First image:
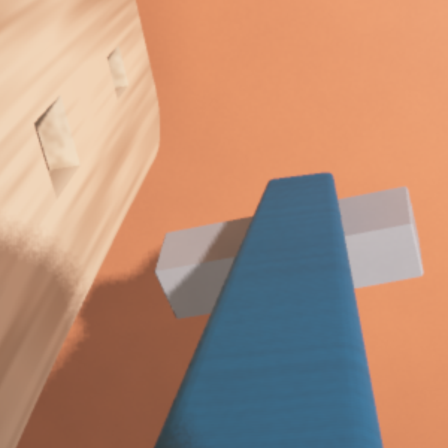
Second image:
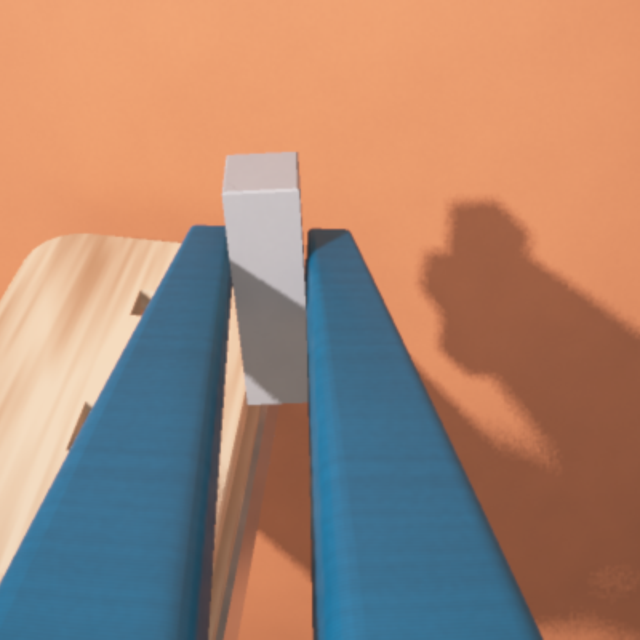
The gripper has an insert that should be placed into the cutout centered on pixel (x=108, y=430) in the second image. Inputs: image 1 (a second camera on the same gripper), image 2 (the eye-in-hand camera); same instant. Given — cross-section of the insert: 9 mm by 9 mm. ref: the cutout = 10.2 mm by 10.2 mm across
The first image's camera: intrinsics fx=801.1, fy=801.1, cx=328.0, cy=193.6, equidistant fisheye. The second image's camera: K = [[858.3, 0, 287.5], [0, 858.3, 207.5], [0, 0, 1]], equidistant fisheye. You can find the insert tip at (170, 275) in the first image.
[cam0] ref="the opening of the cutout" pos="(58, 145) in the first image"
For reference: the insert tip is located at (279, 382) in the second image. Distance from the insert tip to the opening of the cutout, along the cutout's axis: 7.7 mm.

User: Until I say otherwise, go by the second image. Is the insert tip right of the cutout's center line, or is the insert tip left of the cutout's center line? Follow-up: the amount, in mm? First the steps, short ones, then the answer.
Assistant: Tip at (279, 382), cutout at (108, 430)
Gap along the axis ≈ 7.7 mm
Pushed straight in, it lands at (278, 418)
Its miss has a component of 171.3 px right
Scale that way ≈ 6.68 px/mm
Offset = 171.3 / 6.68 = 25.6 mm
Final answer: Right, 25.6 mm
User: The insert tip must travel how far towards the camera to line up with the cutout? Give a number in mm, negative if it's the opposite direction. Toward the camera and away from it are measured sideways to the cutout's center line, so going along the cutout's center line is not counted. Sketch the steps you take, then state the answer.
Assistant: The second image: tip at (279, 382), cutout at (108, 430)
The first image: tip at (170, 275), cutout at (58, 145)
Let g be the gap along the axis, d the offset away from the second image's camera, and s the offset to the right in the second image
s ≈ 25.6 mm
In the second image it looks 2.9 mm out along the axis: 0.68 g + 0.73 d - 0.11 s = 2.9
In the first image it looks 12.9 mm out along the axis: 0.92 g + 0.33 d + 0.22 s = 12.9
Solving: g = 7.6 mm, d = 0.7 mm
Final answer: 0.7
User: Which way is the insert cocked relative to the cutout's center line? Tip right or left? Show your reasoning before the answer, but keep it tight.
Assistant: Tip at (279, 382)
30 mm back along its center line: (264, 210)
If it were straight, that would be at (286, 209)
The difference has a component of 21.9 px left
At about 8.05 px/mm, that's 21.9 / 8.05 = 2.7 mm
Its rear end leans asin(2.7 / 30) = 5° that way, so its tip points right
Final answer: Right
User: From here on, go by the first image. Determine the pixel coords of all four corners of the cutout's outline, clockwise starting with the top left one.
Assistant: (60, 94), (80, 165), (56, 199), (33, 123)
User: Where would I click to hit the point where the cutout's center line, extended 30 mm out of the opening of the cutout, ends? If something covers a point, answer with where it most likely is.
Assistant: (290, 111)
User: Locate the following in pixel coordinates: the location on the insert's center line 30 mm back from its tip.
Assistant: (374, 238)
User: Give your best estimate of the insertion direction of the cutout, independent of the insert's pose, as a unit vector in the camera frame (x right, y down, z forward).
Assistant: [-0.99, 0.12, 0.08]
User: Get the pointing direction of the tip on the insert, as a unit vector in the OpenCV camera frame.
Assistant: [-0.97, 0.19, 0.14]
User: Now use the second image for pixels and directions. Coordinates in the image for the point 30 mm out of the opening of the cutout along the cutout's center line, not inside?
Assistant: (84, 270)
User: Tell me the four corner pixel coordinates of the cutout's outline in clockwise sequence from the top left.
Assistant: (85, 401), (149, 410), (132, 460), (65, 449)
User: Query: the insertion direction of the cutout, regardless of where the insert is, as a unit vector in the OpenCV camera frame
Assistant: [-0.03, 0.84, 0.55]
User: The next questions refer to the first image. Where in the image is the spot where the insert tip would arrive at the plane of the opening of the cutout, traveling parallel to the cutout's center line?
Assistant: (120, 281)
